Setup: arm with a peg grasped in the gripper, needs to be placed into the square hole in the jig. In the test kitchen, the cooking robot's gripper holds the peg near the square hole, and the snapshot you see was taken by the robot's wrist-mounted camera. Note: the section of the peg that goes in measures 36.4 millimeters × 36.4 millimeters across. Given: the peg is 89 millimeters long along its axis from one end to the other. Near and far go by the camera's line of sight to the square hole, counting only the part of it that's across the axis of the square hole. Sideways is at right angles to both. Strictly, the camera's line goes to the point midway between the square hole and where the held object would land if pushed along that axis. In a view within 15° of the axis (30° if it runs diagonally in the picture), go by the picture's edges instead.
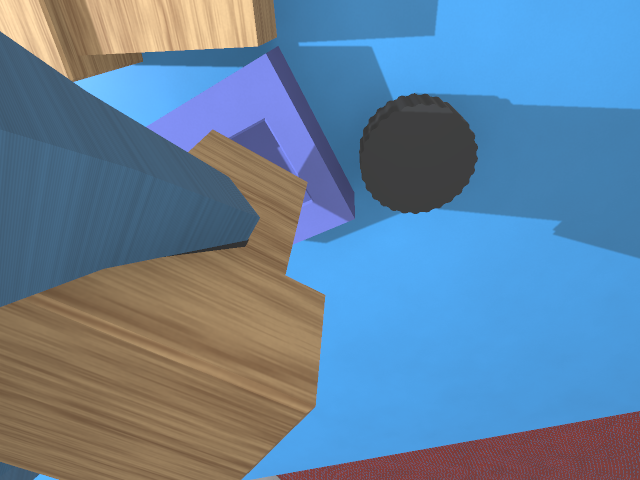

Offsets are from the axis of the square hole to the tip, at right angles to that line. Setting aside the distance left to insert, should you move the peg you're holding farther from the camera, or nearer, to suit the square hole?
Farther

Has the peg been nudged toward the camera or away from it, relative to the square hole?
Toward it

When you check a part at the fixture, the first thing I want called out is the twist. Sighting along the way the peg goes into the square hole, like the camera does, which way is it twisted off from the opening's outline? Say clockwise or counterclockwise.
counterclockwise

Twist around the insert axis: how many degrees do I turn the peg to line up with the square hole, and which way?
32.2°, clockwise
